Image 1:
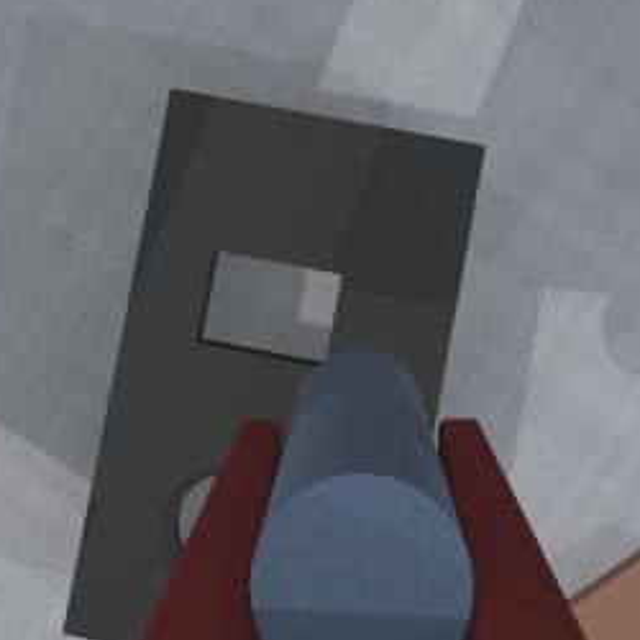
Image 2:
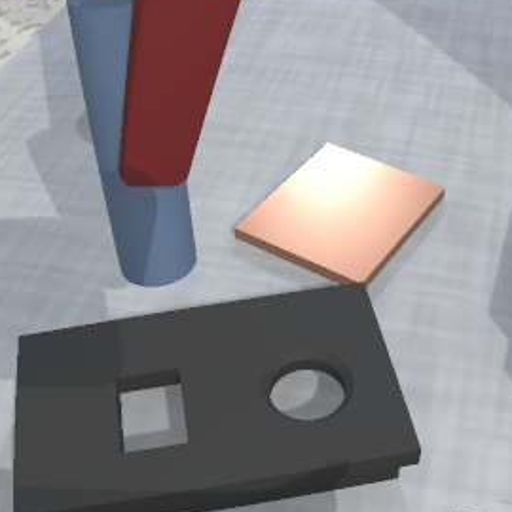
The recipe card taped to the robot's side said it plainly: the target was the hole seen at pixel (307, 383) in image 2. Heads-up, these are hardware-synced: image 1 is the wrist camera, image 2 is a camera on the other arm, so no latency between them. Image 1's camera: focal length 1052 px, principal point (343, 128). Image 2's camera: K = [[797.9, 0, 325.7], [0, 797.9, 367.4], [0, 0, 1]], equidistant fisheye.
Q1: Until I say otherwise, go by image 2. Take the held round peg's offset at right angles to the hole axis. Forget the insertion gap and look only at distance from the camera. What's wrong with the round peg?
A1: Too far from the camera.
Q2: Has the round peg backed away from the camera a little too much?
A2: Yes
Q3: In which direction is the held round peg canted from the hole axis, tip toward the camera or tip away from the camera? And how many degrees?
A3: 3 degrees toward
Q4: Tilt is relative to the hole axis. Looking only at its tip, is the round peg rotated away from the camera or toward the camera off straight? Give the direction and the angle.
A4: Toward the camera, 3°
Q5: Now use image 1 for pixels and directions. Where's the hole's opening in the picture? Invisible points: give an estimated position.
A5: (225, 533)
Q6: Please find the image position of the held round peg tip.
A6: (359, 411)
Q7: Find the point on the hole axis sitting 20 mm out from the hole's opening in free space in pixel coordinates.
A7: (200, 579)
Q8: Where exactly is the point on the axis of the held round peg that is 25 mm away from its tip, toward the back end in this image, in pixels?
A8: (360, 460)
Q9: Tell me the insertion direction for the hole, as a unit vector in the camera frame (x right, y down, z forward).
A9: [0.06, 0.07, 1.00]
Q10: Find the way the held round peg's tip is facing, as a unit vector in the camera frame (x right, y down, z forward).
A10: [0.01, 0.06, 1.00]
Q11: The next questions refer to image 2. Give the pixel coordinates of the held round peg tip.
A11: (158, 260)
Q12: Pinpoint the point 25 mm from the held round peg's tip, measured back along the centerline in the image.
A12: (140, 163)
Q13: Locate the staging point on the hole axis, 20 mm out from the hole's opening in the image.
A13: (306, 324)
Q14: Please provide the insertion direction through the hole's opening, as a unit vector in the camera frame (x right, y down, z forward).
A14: [-0.01, 0.63, 0.78]
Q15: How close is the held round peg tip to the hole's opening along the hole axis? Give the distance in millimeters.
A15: 28 mm
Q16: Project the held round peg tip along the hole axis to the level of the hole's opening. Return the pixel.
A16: (175, 346)
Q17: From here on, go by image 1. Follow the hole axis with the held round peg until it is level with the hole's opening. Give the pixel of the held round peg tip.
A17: (367, 376)
